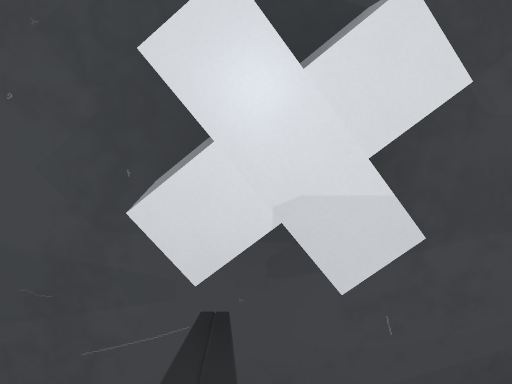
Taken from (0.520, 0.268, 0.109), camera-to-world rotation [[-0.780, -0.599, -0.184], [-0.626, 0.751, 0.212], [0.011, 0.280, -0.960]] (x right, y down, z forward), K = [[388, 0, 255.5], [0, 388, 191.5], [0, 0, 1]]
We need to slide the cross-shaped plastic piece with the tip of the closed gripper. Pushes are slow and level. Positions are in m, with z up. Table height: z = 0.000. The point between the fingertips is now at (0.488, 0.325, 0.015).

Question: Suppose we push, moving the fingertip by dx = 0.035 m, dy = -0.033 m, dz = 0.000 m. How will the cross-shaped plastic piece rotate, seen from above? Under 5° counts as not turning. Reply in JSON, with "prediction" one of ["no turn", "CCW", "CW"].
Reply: {"prediction": "CW"}

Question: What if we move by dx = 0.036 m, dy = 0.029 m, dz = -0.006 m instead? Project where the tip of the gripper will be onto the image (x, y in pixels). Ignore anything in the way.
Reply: (57, 309)
